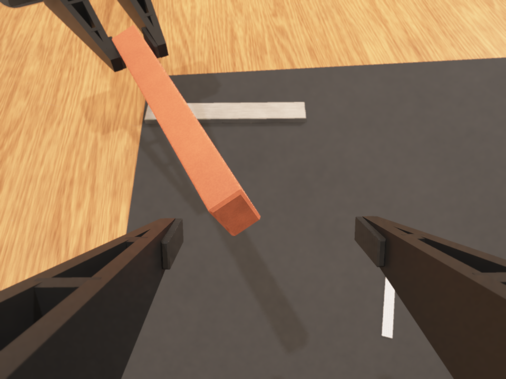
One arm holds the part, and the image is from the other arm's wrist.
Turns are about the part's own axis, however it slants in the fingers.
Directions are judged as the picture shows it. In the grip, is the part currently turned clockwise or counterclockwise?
counterclockwise
